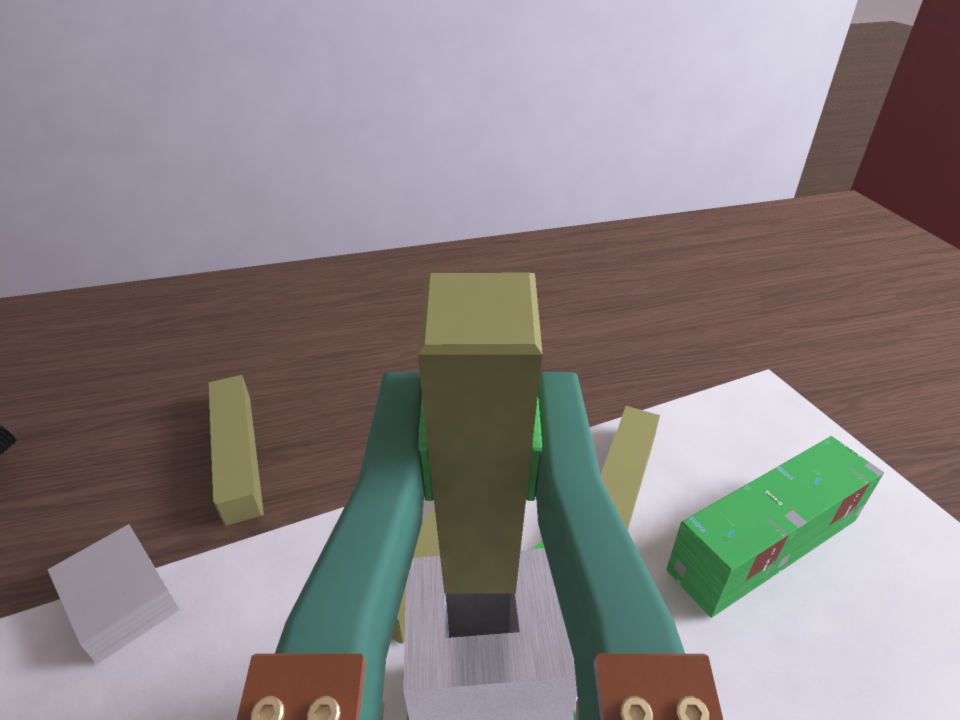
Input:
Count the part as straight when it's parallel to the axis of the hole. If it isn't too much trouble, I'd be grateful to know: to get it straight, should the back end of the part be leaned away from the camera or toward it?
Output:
Away
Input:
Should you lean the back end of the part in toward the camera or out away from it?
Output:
away
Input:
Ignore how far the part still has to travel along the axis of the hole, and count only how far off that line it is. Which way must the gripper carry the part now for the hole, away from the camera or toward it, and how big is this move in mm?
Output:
Away from the camera, 2.6 mm.
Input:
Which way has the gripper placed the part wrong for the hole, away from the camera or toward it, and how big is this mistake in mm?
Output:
Toward the camera, 2.6 mm.
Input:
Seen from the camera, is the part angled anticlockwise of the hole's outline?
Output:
No
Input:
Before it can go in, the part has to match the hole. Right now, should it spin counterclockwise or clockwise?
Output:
counterclockwise
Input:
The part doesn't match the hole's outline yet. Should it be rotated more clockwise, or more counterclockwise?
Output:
It should be rotated more counterclockwise.
